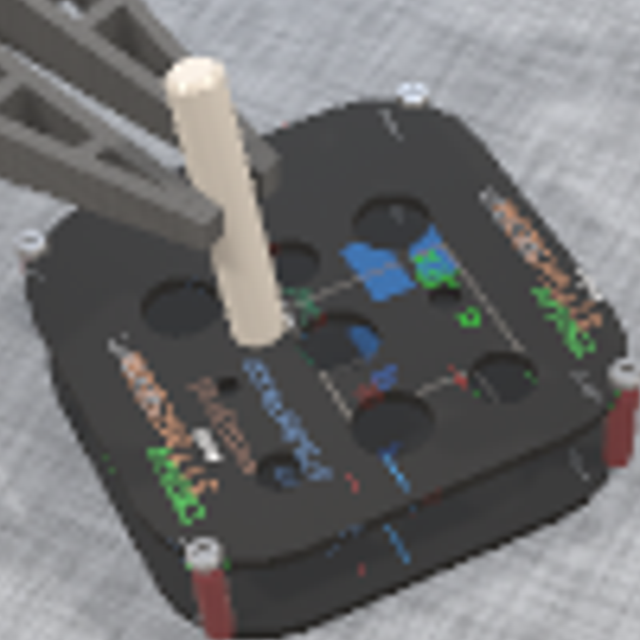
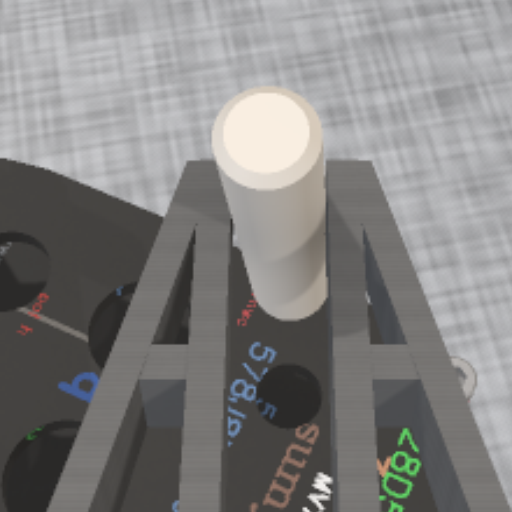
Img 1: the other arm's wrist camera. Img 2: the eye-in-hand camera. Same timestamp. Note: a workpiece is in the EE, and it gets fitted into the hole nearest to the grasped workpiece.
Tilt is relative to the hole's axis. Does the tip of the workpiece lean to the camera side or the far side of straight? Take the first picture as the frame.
It leans to the camera side, by 10°.
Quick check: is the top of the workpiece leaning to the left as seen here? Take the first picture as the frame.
Yes.
